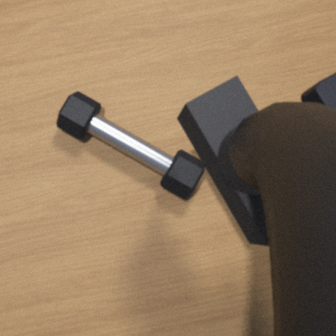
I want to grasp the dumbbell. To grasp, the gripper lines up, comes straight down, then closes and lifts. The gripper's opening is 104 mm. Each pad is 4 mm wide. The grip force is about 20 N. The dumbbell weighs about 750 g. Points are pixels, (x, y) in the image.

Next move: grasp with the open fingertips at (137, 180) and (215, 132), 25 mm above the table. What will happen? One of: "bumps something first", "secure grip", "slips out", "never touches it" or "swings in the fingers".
slips out
